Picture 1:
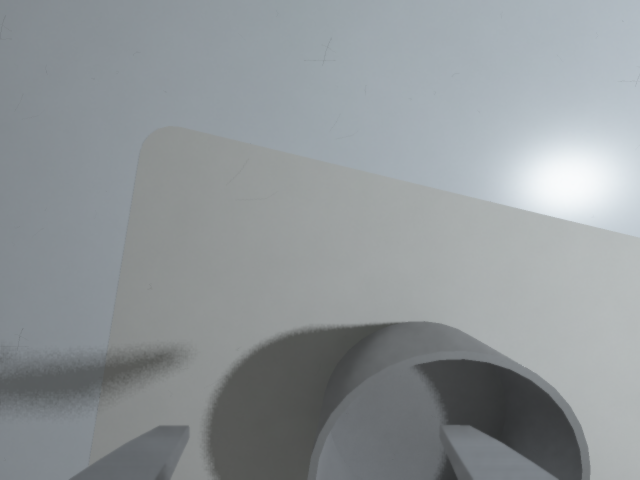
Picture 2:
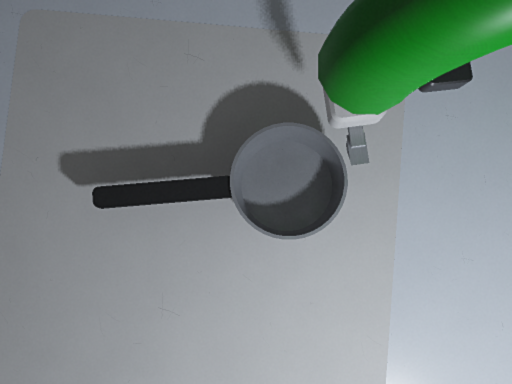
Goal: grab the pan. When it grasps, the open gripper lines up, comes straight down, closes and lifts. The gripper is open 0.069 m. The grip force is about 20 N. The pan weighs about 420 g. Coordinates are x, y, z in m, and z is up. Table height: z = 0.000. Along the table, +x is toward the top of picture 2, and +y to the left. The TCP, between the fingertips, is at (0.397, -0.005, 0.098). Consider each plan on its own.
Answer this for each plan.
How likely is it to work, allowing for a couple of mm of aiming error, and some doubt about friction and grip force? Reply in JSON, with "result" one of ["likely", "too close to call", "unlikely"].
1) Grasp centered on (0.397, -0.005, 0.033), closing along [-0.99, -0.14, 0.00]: {"result": "unlikely"}
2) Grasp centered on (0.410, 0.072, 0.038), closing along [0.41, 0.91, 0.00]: {"result": "unlikely"}
